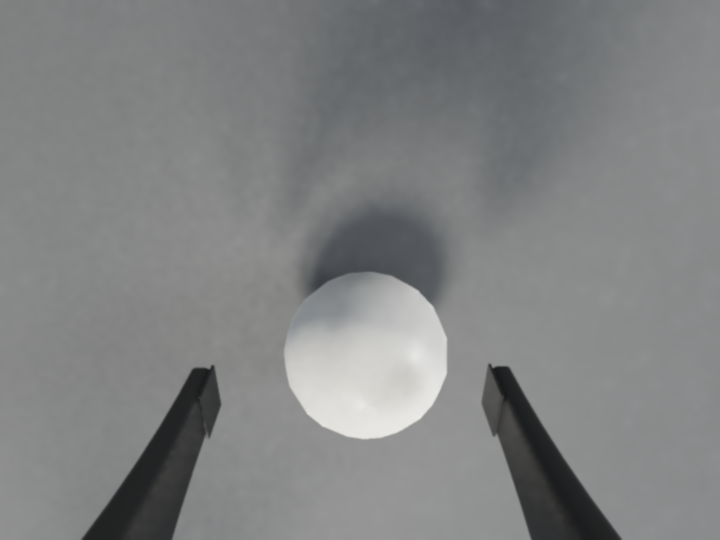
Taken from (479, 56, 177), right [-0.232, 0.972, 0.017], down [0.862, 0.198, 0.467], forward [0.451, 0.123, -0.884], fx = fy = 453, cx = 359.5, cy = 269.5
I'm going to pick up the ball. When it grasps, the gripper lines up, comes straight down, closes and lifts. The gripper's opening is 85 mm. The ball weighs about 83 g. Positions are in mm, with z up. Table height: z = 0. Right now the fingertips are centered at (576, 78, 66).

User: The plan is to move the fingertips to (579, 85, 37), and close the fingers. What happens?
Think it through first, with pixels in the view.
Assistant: Open fingertips: (256, 342) and (478, 341)
Their height above the table: 37 mm
Way in: clear.
The fingers overlap it by 27 mm from their tips.
Width at the pads: 62 mm
Once gripped, the pads press on it about 10° from head-on.
Weight: about 83 g
Center of mass: (365, 352), 9 mm horizontally from the middle of where it's gripped
The pads can hold that.
Answer: It's held firmly, and lifts cleanly.

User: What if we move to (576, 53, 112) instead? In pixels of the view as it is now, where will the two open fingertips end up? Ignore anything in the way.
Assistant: (50, 508) and (432, 504)

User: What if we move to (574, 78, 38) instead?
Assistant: (238, 328) and (466, 327)

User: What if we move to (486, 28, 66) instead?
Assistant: (18, 31) and (414, 34)

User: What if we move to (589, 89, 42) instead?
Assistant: (260, 370) and (482, 369)
